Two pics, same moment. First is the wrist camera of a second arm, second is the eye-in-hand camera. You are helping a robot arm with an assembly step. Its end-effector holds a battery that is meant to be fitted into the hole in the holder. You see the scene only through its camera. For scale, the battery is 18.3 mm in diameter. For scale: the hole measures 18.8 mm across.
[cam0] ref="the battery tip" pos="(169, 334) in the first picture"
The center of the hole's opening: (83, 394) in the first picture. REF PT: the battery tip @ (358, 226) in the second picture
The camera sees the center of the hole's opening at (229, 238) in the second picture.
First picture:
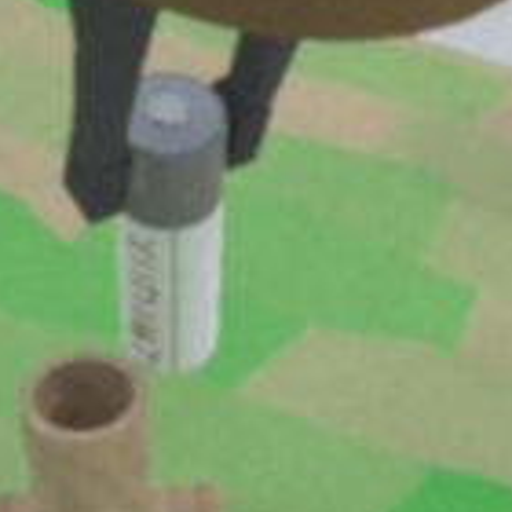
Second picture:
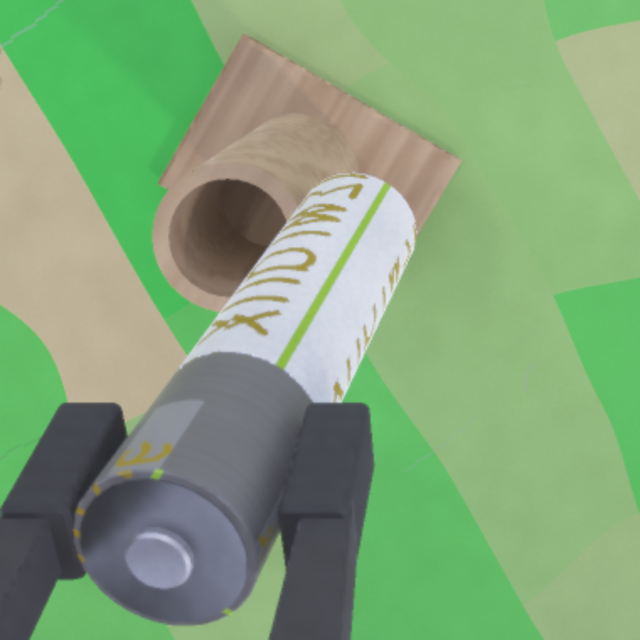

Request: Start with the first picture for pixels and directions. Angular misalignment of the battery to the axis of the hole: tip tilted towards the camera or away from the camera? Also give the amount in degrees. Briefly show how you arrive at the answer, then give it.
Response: If it were straight, the battery would be seen about 47° from end-on
It's seen about 32° from end-on
Its rear end leans 47 - 32 = 15° towards the camera, so its tip points away from the camera
So: Away, 15°

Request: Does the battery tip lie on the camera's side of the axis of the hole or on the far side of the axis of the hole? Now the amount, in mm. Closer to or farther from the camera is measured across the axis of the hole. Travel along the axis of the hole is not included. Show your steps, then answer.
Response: The first picture: tip at (169, 334), hole at (83, 394)
The second picture: tip at (358, 226), hole at (229, 238)
Let g be the gap along the axis, d the offset away from the first picture's camera, and s the offset to the right in the first picture
s ≈ 16.7 mm
In the first picture it looks 10.0 mm out along the axis: 0.7 g + 0.71 d - 0.03 s = 10.0
In the second picture it looks -14.4 mm out along the axis: 0.39 g - 0.88 d - 0.27 s = -14.4
Solving: g = 2.5 mm, d = 12.3 mm
So: Far side, 12.3 mm
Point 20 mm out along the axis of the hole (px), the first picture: (77, 316)
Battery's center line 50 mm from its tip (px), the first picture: (169, 173)
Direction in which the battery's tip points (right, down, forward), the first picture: [-0.11, 0.56, 0.82]
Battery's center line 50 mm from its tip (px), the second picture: (227, 445)
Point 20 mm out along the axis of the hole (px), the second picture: (185, 279)
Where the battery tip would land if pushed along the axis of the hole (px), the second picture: (361, 222)
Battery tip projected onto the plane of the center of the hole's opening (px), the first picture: (169, 344)

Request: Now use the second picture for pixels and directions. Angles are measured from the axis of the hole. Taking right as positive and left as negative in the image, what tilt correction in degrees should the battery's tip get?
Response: -7°

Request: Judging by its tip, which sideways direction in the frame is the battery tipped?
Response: Right
